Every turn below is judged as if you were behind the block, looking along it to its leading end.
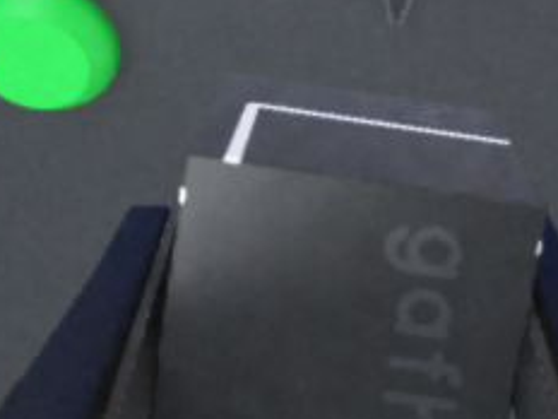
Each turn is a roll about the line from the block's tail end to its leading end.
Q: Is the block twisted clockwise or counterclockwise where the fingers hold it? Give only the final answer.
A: Clockwise

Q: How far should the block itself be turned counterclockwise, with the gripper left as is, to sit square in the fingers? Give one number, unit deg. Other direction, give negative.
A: +9
